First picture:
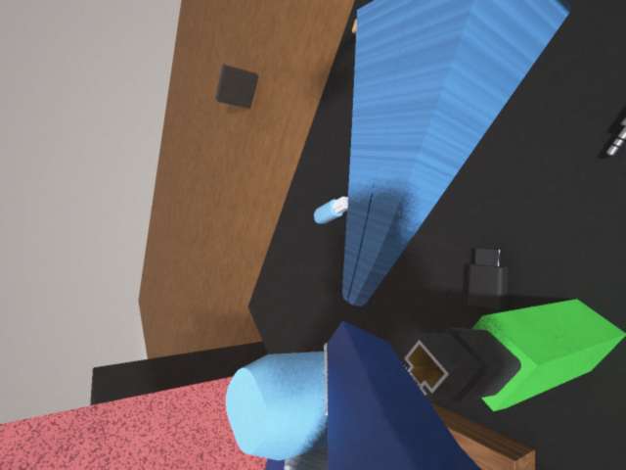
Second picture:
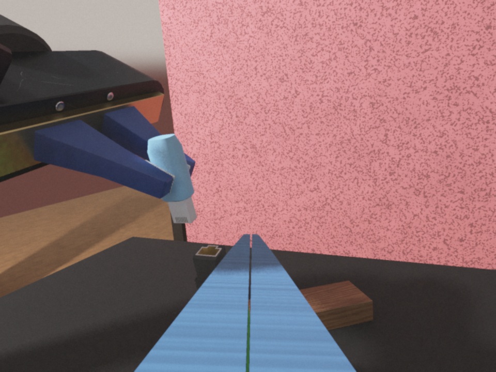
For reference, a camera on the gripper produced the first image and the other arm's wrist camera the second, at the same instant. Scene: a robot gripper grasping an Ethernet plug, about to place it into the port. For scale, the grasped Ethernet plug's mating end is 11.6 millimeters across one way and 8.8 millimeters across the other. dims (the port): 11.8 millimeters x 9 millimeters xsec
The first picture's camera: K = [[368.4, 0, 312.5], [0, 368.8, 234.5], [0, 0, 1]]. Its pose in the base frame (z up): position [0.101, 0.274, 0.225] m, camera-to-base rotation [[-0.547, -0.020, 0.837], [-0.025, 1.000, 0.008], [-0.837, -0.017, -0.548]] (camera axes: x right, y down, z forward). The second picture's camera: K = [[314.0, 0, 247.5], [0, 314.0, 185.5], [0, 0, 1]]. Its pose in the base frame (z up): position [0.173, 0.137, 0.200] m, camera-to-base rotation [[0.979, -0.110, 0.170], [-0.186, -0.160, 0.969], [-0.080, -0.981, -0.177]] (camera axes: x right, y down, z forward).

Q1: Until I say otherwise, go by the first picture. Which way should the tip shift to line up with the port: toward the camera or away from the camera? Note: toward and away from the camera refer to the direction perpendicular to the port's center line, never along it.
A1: Away
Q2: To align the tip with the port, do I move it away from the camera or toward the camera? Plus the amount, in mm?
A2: Away, 7.6 mm
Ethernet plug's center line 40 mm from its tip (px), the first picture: (283, 403)
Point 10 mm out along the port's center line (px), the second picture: (205, 237)
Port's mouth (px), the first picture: (425, 365)
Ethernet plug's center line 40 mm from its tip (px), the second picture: (166, 152)
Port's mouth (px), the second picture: (208, 251)
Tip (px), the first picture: (404, 383)
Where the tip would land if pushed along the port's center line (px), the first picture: (450, 378)
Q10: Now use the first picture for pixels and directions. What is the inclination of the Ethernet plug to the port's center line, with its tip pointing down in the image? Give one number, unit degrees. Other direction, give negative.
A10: -2
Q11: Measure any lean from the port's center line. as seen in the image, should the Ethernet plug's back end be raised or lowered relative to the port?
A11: it should be raised.
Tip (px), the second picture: (185, 220)
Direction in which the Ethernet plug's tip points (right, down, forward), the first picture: [0.74, 0.17, 0.65]
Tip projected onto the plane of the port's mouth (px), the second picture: (194, 254)
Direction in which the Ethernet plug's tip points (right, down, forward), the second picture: [0.18, 0.92, 0.35]
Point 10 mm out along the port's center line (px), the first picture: (406, 367)
